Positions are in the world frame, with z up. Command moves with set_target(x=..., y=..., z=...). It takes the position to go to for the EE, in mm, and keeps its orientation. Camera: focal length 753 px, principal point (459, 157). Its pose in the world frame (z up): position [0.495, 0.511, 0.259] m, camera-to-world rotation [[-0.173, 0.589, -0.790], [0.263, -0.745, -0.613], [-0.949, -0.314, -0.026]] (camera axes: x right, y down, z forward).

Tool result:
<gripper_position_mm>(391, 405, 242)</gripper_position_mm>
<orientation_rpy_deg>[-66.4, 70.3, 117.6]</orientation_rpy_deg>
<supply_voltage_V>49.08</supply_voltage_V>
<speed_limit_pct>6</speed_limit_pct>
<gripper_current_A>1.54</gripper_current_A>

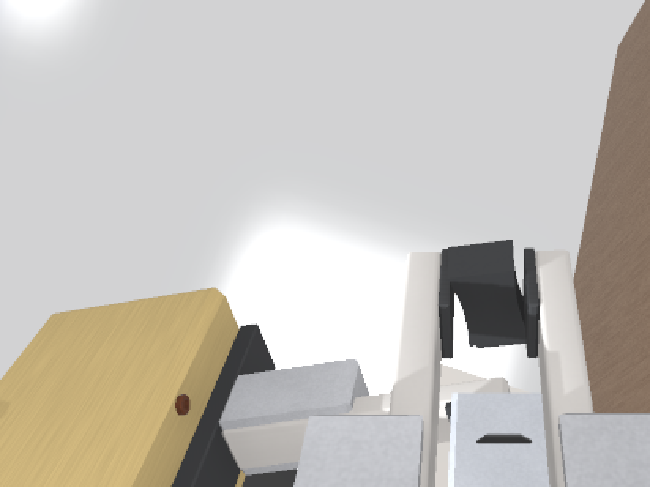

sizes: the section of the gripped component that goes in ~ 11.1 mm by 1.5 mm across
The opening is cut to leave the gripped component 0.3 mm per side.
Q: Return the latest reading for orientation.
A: [-66.4, 70.3, 117.6]
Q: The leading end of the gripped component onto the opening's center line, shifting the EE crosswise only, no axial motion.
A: set_target(x=391, y=405, z=242)
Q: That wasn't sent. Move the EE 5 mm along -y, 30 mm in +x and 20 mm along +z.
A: set_target(x=421, y=400, z=262)
